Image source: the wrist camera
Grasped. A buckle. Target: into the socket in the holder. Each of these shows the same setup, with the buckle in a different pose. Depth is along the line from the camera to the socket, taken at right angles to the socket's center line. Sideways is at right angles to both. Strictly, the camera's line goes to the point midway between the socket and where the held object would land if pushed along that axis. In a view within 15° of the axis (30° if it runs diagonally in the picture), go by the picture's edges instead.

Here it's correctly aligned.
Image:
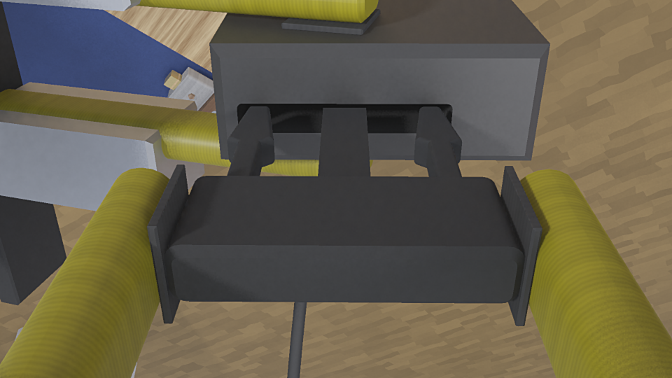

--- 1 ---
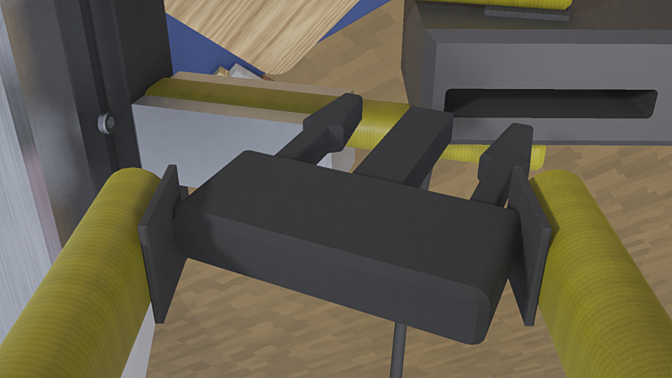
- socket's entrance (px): [549, 103]
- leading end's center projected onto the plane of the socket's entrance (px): [427, 105]
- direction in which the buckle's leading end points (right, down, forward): [0.43, -0.48, 0.77]
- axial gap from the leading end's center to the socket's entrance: 6.7 mm

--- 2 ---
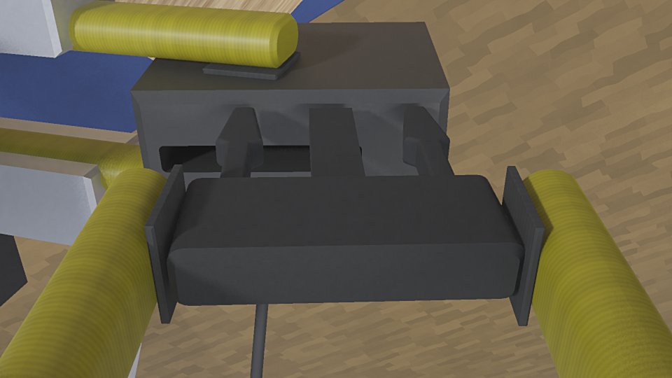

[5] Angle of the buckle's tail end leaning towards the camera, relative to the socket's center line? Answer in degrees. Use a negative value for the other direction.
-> 1

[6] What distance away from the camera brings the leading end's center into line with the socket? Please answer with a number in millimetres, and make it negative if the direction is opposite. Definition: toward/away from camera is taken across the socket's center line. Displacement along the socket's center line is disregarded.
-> 10.7
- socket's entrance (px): [260, 158]
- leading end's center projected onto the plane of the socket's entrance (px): [330, 113]
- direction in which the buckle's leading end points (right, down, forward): [-0.06, -0.50, 0.87]
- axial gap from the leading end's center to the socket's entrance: 3.0 mm

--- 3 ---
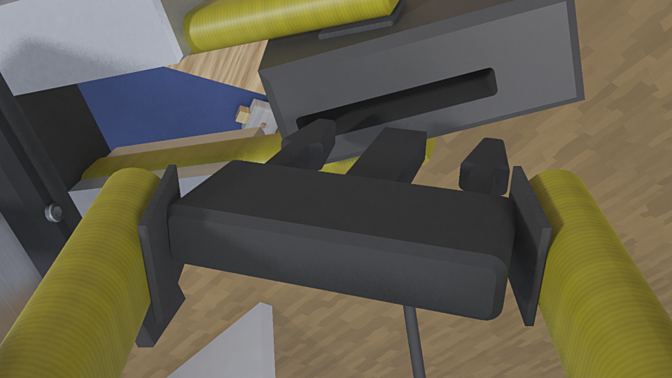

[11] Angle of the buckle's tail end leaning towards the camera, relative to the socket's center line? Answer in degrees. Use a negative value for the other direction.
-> 10

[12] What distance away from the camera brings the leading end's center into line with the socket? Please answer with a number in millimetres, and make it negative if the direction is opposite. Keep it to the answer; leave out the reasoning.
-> -2.7
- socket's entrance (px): [395, 106]
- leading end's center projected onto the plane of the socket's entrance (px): [401, 119]
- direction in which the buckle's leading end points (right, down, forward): [0.31, -0.37, 0.88]
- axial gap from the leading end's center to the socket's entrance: 9.2 mm

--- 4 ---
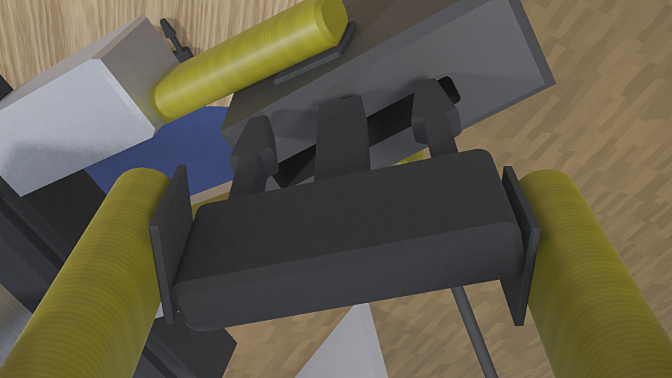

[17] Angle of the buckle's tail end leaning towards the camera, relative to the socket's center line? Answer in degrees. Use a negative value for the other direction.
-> -2

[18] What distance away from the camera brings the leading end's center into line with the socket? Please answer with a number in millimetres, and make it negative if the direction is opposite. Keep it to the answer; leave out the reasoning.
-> 6.0
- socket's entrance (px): [361, 135]
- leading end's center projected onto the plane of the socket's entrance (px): [343, 104]
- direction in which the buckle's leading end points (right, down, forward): [0.01, -0.54, 0.84]
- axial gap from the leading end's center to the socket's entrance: 2.9 mm

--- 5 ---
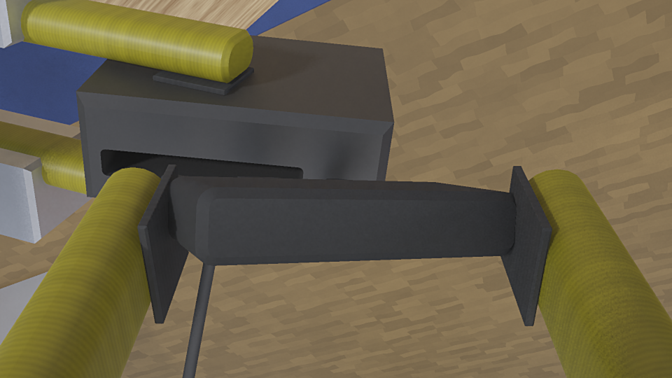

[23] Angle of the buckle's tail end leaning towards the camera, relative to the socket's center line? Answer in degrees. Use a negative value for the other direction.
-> 31

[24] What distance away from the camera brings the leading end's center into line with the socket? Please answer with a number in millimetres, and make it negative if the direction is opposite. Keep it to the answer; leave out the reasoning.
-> 3.8
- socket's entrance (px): [202, 171]
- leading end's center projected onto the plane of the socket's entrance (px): [261, 170]
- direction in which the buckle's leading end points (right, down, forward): [-0.42, -0.09, 0.91]
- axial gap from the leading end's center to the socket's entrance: 7.2 mm

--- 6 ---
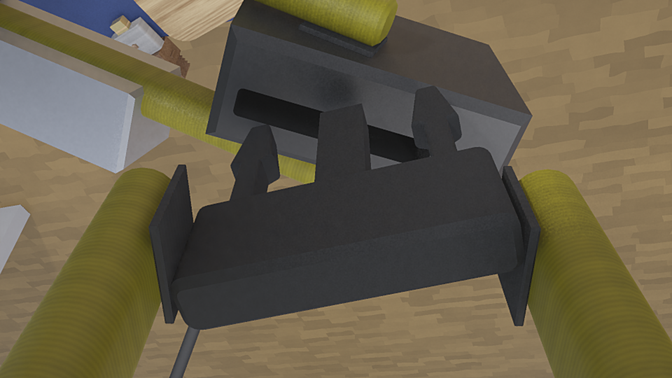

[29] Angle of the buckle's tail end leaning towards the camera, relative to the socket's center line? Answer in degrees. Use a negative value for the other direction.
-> 0

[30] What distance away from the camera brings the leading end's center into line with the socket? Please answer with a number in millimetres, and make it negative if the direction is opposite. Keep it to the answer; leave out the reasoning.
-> 4.1
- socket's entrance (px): [334, 129]
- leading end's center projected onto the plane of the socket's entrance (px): [344, 107]
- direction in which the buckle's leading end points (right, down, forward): [0.01, -0.50, 0.87]
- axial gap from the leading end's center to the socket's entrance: 5.0 mm

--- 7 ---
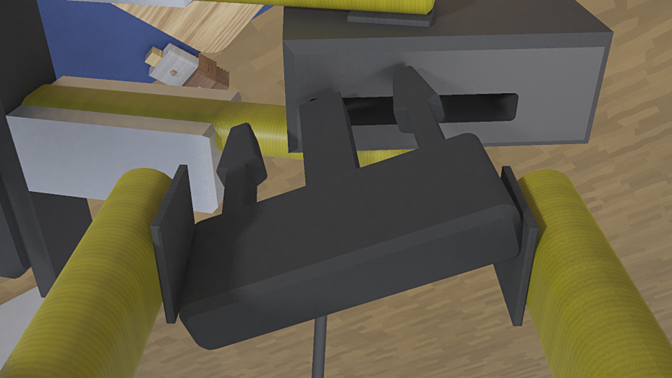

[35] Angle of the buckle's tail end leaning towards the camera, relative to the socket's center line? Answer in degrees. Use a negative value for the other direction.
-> -1

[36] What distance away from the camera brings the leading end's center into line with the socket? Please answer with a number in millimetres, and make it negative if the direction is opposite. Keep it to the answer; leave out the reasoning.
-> 5.1
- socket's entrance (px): [413, 110]
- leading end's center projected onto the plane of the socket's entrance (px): [323, 102]
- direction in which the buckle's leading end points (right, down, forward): [-0.09, -0.55, 0.83]
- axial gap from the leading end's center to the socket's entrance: 2.6 mm
